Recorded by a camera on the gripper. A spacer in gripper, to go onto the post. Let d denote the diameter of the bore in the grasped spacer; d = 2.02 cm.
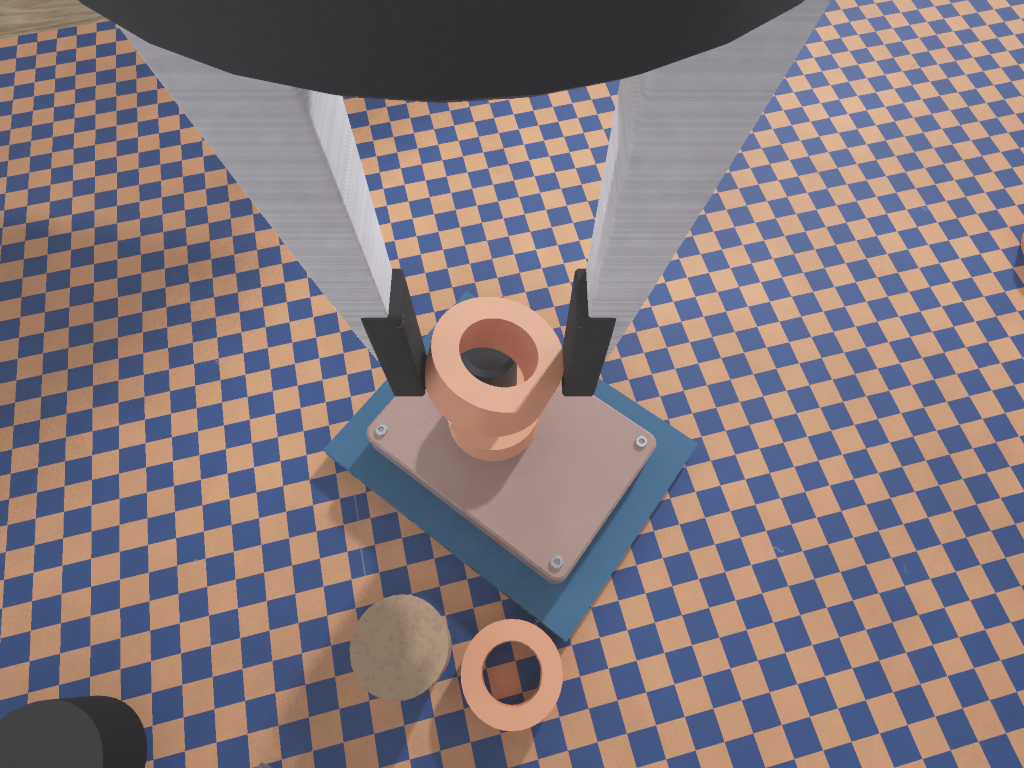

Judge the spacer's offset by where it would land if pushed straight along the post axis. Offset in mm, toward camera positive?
15.1 mm

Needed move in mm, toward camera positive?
-15.1 mm

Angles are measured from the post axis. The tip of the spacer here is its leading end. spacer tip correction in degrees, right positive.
15

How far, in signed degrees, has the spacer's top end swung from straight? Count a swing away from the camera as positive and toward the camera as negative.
+6°

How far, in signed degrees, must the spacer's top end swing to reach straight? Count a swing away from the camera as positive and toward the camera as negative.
-6°

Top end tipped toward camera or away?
away
